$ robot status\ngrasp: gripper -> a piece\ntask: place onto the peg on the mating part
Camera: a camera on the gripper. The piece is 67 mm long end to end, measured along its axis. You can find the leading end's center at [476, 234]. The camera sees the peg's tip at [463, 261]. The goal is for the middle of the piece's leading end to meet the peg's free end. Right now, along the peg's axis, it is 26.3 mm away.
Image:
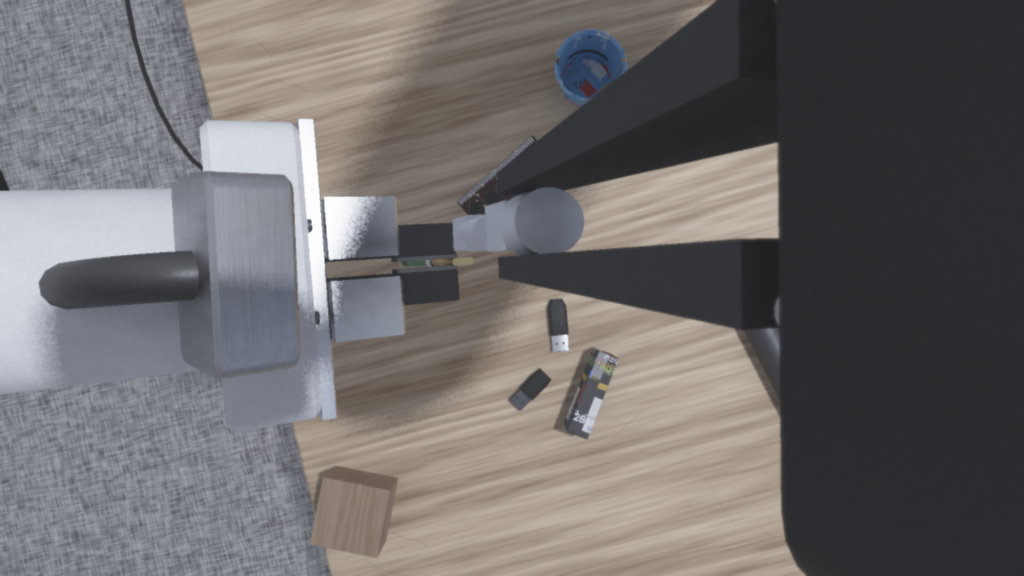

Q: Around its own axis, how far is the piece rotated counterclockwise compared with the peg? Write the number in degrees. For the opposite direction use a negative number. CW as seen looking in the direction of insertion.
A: -1.6
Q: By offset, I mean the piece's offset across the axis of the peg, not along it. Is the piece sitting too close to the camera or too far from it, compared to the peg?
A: Too close
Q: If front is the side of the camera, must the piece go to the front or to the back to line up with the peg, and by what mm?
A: To the back, 1.6 mm.
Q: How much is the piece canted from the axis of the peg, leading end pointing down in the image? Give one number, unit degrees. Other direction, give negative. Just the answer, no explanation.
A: 0.6
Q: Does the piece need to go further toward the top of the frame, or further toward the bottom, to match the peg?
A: Further toward the bottom
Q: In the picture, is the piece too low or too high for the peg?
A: It's too high in the picture.
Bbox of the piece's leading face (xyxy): [452, 218, 500, 251]
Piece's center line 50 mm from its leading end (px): [527, 225]
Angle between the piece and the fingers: 0.0 degrees
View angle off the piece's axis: 17.3 degrees
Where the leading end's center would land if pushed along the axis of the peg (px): [457, 237]
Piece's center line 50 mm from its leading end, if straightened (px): [527, 227]
